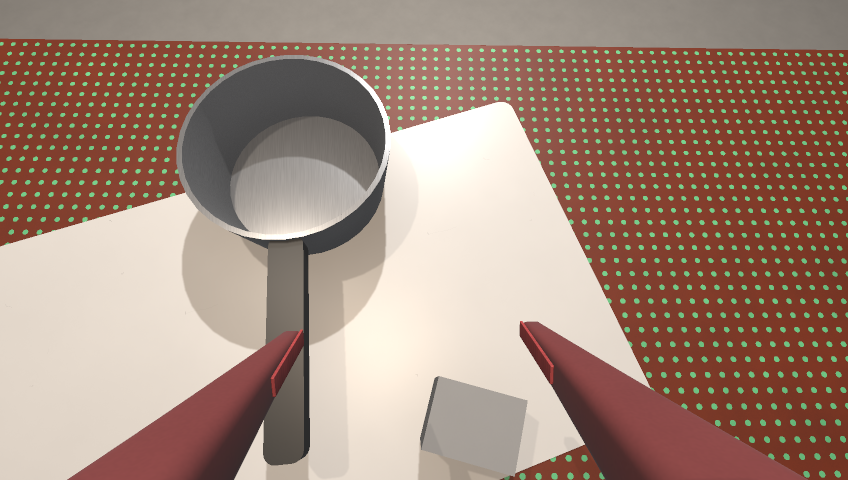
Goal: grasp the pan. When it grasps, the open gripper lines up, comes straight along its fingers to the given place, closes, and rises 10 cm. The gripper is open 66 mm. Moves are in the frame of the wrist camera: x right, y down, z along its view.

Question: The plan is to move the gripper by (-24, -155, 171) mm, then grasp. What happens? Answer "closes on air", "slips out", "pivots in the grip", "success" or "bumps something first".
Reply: closes on air

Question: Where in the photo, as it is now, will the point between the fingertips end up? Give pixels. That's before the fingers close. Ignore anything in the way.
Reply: (385, 59)
